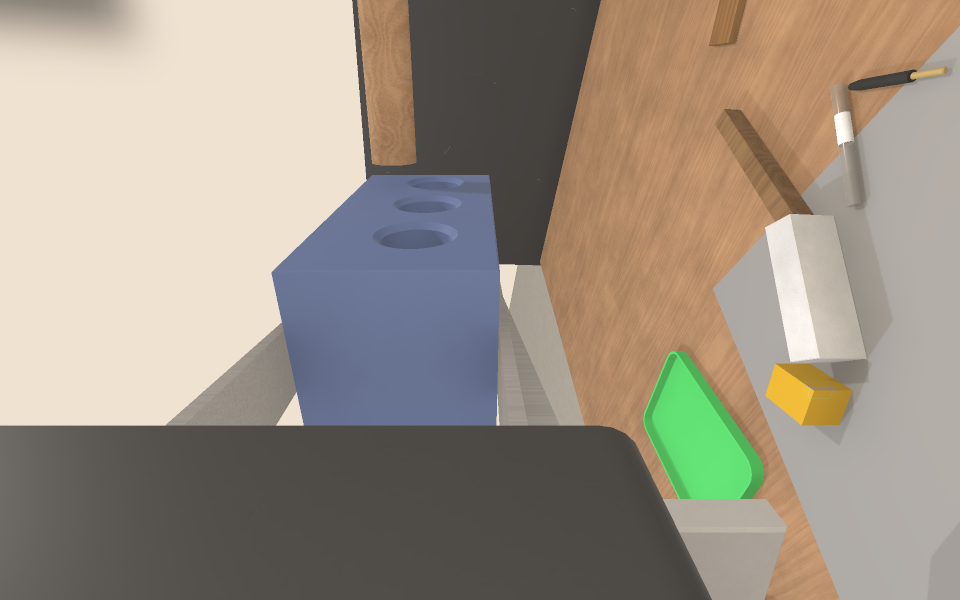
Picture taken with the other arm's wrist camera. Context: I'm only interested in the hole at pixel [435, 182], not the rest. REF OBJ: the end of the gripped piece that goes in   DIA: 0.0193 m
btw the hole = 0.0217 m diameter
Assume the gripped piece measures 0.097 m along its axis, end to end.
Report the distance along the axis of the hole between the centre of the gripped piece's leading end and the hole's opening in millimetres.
9 mm
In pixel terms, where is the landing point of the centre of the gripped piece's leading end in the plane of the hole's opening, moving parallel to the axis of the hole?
[396, 182]
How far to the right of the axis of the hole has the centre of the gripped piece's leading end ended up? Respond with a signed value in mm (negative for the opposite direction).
-18
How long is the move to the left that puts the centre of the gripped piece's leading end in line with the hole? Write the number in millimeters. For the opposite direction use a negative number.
-18
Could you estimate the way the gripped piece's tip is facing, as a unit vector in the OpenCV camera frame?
[0.00, 0.92, 0.40]
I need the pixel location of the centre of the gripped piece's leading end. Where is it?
[394, 162]
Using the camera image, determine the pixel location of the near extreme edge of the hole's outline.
[436, 187]
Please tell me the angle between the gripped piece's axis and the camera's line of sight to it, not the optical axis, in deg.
82 degrees
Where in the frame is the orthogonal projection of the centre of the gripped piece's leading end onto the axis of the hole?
[434, 162]
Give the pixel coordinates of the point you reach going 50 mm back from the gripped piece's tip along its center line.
[385, 32]
